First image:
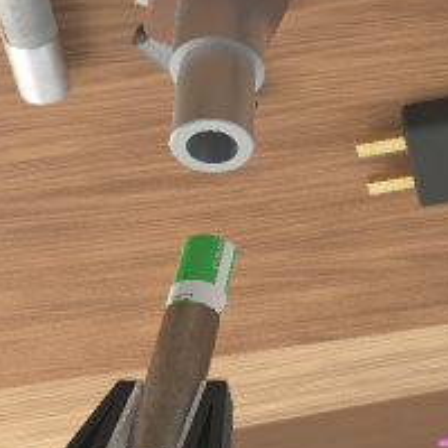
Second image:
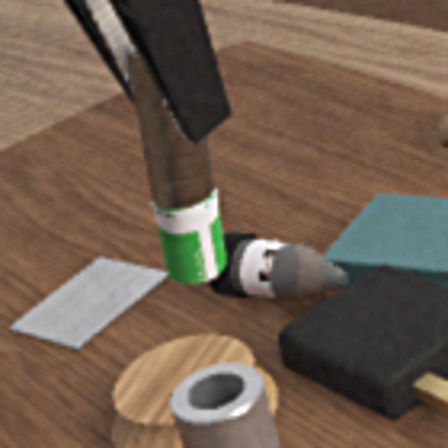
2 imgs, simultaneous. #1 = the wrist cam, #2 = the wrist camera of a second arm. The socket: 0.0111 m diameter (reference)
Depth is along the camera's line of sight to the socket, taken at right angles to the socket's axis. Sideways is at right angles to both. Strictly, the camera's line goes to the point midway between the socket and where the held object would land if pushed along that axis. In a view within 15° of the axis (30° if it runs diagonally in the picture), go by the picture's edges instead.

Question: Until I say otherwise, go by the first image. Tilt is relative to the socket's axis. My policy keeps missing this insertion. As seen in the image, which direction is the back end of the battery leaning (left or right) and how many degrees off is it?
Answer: Left, 9 degrees

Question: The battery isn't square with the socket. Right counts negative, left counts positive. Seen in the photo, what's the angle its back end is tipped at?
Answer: 9°

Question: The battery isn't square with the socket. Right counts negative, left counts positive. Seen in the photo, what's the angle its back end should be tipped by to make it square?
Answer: -9°

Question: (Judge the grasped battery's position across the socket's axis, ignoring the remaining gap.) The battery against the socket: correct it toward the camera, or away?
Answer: toward the camera

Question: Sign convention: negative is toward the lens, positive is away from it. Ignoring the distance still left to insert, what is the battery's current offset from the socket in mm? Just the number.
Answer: 3

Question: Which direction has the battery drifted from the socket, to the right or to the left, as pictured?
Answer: It has drifted to the right.
